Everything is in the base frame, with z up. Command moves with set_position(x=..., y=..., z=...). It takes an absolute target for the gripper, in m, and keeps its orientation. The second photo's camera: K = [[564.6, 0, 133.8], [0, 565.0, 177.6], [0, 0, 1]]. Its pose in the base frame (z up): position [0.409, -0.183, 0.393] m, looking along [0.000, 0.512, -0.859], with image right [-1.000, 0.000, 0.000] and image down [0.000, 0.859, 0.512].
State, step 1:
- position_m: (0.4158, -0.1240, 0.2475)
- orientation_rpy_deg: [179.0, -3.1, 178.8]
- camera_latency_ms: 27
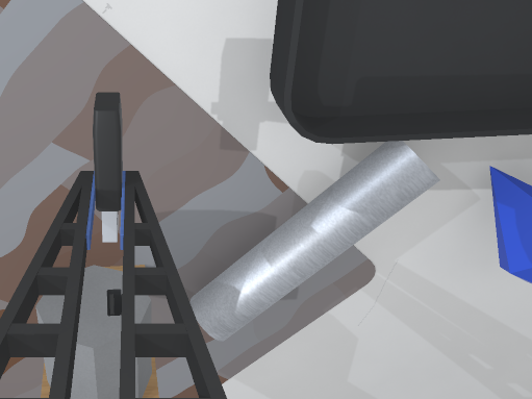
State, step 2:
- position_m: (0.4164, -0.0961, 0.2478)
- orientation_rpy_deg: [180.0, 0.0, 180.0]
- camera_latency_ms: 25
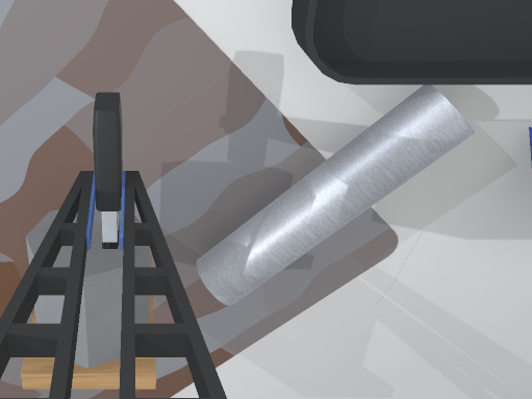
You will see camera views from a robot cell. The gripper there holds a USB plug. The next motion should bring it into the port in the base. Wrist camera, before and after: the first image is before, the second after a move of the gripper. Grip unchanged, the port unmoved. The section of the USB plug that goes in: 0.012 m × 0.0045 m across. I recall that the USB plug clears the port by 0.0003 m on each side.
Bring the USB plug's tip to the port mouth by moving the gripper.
set_position(x=0.4164, y=-0.0941, z=0.2480)
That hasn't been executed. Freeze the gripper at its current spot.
set_position(x=0.4164, y=-0.0961, z=0.2478)
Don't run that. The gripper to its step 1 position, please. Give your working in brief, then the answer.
Now at (0.4164, -0.0961, 0.2478)
Move by (-0.0006, -0.0279, -0.0003)
x: 0.4164 - 0.0006 = 0.4158
y: -0.0961 - 0.0279 = -0.1240
z: 0.2478 - 0.0003 = 0.2475
Final answer: set_position(x=0.4158, y=-0.1240, z=0.2475)
